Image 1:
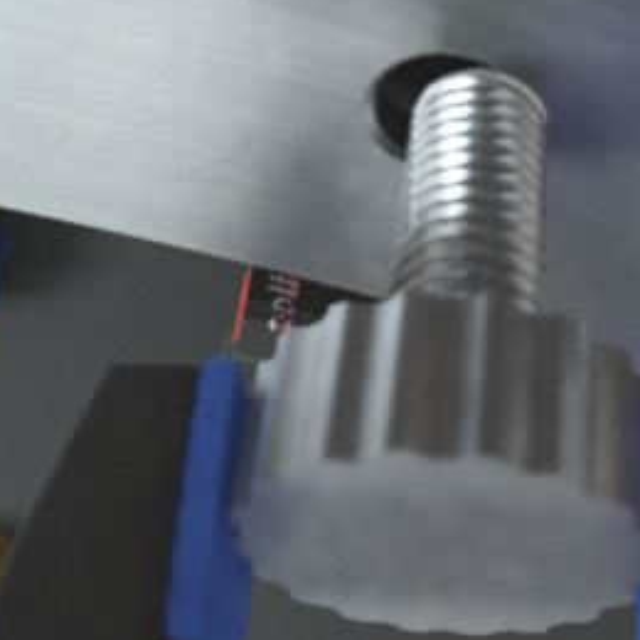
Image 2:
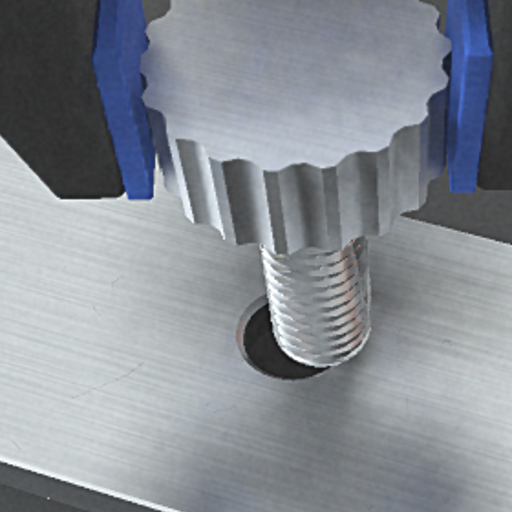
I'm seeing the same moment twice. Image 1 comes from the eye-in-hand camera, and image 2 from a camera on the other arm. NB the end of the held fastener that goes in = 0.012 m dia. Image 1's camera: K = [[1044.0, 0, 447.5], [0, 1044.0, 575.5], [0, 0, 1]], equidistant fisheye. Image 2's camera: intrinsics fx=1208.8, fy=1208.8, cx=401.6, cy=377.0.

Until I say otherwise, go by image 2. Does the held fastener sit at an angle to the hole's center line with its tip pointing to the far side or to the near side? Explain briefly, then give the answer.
Tip at (323,328)
30 mm back along its center line: (304,154)
If it were straight, that would be at (315,147)
The difference has a component of 5.9 px to the near side
At about 7.08 px/mm, that's 5.9 / 7.08 = 0.8 mm
Its rear end leans asin(0.8 / 30) = 2° that way, so its tip points to the far side
So: Far side
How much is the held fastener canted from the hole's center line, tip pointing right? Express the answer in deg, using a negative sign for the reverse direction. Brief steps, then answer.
Tip at (323,328)
30 mm back along its center line: (304,154)
If it were straight, that would be at (315,147)
The difference has a component of 11.4 px left
At about 9.97 px/mm, that's 11.4 / 9.97 = 1.1 mm
Its rear end leans asin(1.1 / 30) = 2° that way, so its tip points right
So: 2
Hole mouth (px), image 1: (442,114)
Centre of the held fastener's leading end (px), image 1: (481,117)
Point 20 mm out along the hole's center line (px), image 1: (431,280)
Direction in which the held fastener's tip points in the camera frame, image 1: [0.08, -0.92, 0.39]
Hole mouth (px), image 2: (294,332)
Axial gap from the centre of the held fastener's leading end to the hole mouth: 0.4 mm
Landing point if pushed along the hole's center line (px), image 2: (323,330)
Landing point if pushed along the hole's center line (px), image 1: (481,114)
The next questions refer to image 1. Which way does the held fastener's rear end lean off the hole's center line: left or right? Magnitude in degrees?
2° left
